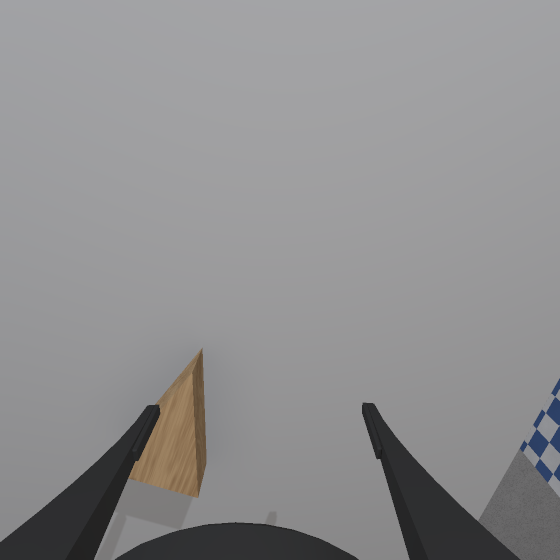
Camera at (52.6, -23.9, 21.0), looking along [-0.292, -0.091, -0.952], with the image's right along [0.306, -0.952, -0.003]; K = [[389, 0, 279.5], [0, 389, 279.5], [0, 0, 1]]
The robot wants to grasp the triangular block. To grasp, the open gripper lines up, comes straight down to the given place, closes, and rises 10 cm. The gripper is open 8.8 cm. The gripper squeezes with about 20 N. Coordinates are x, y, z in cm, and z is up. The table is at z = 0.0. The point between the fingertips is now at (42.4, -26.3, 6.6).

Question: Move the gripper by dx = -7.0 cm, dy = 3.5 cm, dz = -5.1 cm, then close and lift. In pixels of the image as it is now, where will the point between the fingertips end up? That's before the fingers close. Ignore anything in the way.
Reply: (175, 434)

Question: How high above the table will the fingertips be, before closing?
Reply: 1.5 cm

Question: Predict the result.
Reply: It's held firmly, and lifts cleanly.

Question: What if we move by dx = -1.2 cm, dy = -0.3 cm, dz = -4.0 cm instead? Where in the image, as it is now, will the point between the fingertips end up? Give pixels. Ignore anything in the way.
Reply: (262, 381)

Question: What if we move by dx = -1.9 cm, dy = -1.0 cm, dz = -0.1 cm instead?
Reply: (268, 446)
